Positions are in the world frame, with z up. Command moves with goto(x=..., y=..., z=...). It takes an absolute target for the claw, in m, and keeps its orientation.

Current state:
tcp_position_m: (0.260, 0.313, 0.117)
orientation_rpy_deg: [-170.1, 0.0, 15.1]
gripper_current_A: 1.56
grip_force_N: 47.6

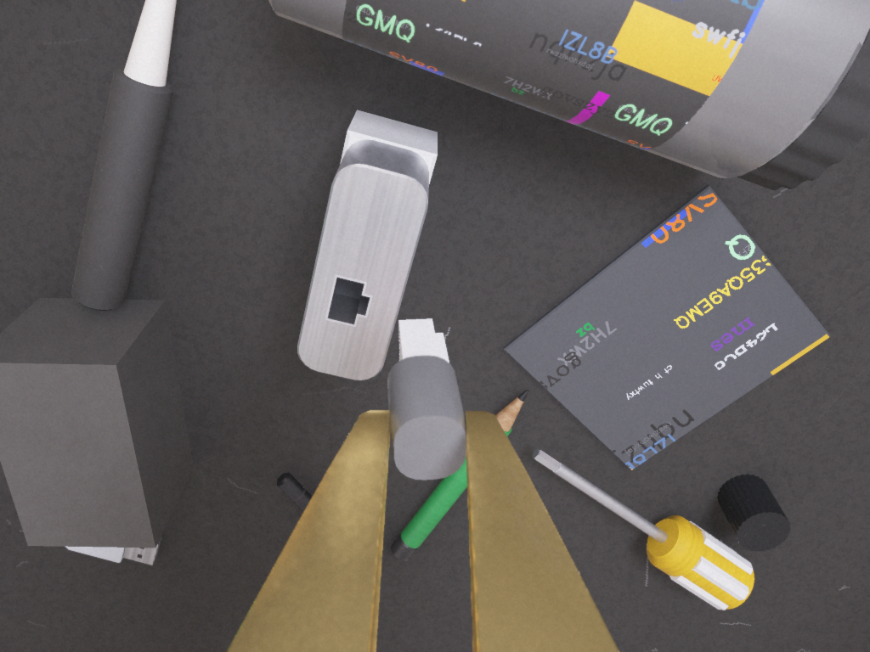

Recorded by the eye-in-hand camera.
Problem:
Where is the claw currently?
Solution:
(0.260, 0.313, 0.117)

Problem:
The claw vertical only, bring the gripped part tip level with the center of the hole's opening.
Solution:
goto(x=0.260, y=0.313, z=0.079)
